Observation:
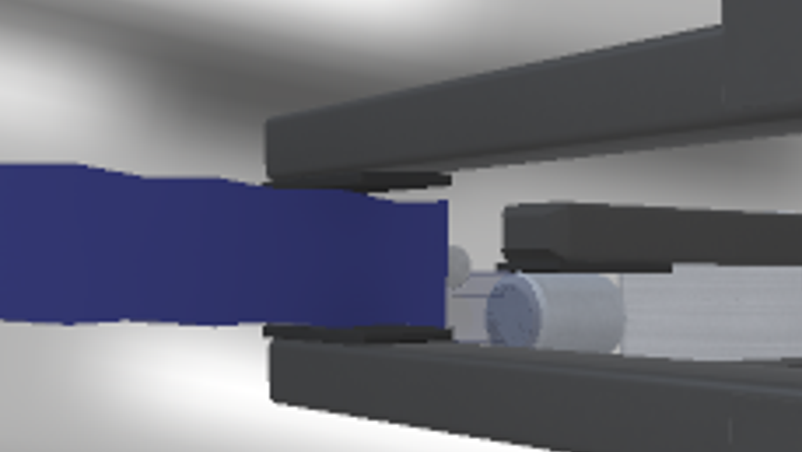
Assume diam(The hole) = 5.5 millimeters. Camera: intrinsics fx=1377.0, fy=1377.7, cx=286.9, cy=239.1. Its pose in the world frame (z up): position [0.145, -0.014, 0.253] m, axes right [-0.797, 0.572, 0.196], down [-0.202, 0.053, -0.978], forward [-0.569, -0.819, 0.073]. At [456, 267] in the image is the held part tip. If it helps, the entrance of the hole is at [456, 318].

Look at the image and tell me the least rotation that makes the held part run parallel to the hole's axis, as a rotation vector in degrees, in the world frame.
[-1, 2, -6]
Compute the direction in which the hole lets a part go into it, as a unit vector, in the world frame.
[-0.98, 0.00, 0.18]
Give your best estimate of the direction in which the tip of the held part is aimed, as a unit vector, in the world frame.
[-0.98, -0.10, 0.15]
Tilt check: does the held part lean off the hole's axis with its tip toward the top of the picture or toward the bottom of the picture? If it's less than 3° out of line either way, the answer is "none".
none
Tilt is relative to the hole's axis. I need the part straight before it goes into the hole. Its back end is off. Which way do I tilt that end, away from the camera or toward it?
Away from the camera.
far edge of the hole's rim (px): [440, 318]
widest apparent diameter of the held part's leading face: 42 px
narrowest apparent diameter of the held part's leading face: 31 px
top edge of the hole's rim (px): [456, 294]
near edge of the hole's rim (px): [472, 318]
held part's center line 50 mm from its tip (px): [84, 247]
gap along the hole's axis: 0.4 mm
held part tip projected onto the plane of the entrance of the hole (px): [458, 267]
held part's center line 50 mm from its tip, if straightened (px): [57, 262]
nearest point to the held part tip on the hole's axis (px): [453, 318]
